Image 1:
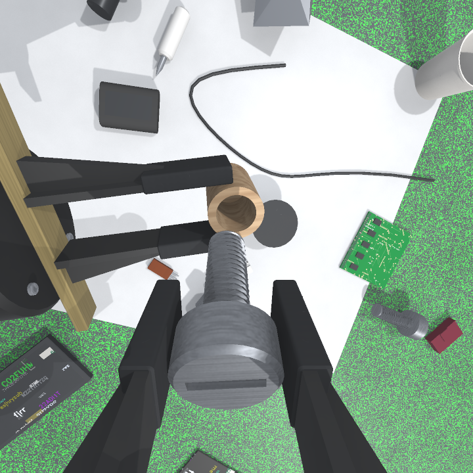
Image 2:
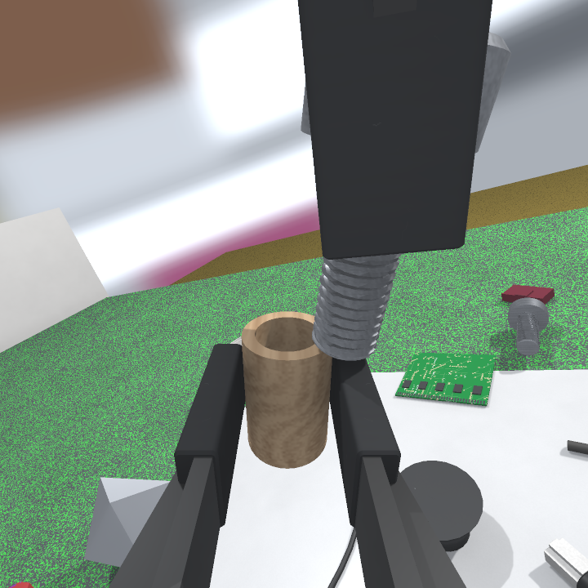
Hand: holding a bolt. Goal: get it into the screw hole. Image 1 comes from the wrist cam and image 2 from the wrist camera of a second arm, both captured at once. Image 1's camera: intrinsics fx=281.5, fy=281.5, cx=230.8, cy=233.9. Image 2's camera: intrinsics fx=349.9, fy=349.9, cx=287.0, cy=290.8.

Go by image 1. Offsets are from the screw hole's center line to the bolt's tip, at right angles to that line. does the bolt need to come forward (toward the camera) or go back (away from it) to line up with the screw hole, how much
forward, 13.0 mm
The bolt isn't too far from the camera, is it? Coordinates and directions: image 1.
Yes, it is.
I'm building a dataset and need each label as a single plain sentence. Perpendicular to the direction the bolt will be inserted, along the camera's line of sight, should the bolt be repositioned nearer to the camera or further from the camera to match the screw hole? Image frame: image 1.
It should be repositioned nearer to the camera.
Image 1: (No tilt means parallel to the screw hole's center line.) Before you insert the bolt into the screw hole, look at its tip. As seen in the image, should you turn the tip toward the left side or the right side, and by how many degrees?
The left side, 6 degrees
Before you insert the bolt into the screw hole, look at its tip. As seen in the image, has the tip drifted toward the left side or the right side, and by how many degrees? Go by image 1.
The right side, 6 degrees
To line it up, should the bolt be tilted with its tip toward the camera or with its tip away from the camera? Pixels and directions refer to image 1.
Tilt it 4° with its tip away from the camera.
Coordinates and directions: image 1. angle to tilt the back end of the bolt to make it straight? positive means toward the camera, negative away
+4°
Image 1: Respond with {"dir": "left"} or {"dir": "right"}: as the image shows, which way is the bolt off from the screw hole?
{"dir": "left"}
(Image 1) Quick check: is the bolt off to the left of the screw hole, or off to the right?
It's off to the left.
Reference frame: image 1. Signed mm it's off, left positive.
6.6 mm
